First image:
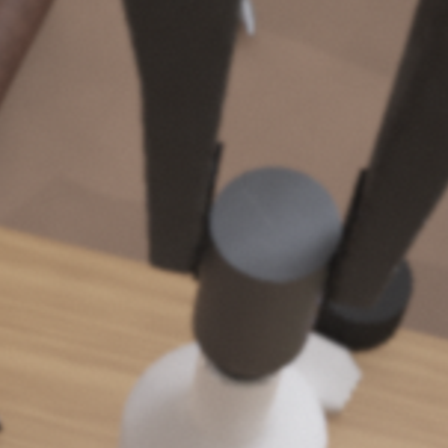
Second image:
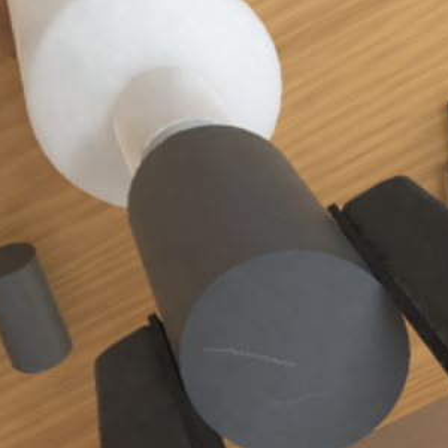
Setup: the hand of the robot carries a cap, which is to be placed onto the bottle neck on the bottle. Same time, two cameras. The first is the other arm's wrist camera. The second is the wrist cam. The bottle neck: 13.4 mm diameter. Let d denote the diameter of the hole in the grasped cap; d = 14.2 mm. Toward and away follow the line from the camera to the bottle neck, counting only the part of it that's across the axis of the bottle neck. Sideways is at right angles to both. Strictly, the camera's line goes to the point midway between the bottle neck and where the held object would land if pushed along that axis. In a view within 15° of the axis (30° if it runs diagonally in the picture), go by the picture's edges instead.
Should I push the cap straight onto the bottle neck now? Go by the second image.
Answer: Yes. It's lined up and straight, so slide it straight on.
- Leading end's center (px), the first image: (250, 324)
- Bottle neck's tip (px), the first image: (244, 349)
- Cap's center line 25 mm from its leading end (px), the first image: (272, 236)
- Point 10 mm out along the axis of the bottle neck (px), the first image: (252, 317)
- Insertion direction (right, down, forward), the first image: [-0.02, 0.30, 0.95]
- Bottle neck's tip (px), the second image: (197, 175)
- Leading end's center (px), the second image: (213, 205)
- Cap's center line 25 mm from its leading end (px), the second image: (281, 333)
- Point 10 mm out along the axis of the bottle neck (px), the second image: (218, 214)
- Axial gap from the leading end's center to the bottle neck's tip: 8 mm
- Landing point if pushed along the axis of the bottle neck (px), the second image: (197, 175)
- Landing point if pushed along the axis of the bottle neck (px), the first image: (244, 349)
